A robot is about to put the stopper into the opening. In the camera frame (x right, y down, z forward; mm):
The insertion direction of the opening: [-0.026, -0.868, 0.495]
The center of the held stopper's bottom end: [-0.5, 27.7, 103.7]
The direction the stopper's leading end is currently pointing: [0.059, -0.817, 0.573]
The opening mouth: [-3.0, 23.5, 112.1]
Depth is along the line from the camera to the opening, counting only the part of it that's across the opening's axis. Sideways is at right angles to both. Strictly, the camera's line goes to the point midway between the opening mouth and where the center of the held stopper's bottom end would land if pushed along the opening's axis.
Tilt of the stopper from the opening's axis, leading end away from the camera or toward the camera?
Away
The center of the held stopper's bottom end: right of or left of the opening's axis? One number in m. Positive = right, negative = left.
0.0023
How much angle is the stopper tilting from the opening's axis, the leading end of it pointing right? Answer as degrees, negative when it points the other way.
4.9
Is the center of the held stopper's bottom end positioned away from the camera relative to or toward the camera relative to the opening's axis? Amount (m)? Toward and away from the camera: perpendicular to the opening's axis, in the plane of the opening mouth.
Toward, 0.0052 m
